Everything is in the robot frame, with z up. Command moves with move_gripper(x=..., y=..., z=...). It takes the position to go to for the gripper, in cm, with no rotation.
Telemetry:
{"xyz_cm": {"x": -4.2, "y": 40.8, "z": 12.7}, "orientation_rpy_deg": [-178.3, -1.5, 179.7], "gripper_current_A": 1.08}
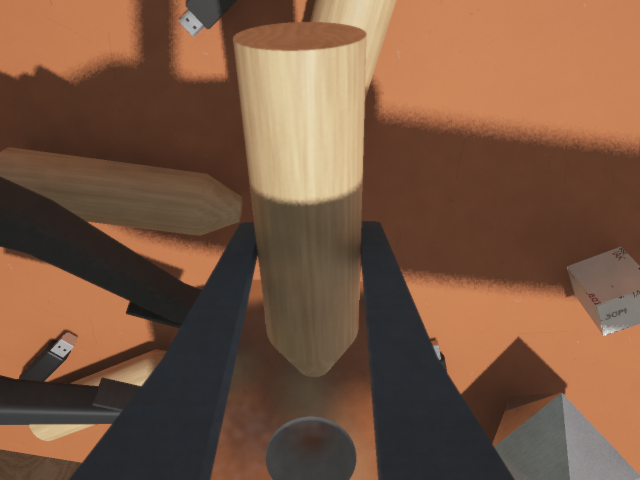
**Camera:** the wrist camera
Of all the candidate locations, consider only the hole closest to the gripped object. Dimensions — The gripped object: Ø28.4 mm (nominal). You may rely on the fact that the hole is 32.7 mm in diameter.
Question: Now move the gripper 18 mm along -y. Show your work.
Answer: Now at {"x": -4.2, "y": 40.8, "z": 12.7}
Move by {"x": 0.0, "y": -1.8, "z": 0.0}
x: -4.2 + 0.0 = -4.2
y: 40.8 - 1.8 = 39.0
z: 12.7 + 0.0 = 12.7
Answer: move_gripper(x=-4.2, y=39.0, z=12.7)
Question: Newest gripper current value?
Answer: 1.08 A
